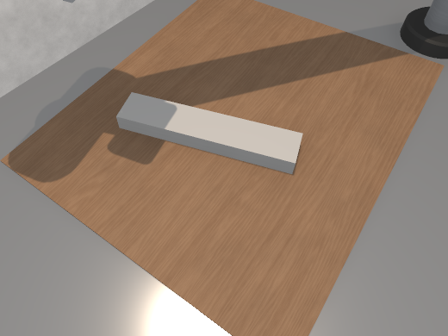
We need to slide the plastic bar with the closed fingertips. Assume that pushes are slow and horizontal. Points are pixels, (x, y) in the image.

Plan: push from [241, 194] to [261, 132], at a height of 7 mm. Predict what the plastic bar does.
It slides, and turns counterclockwise by about 25° (seen from above).
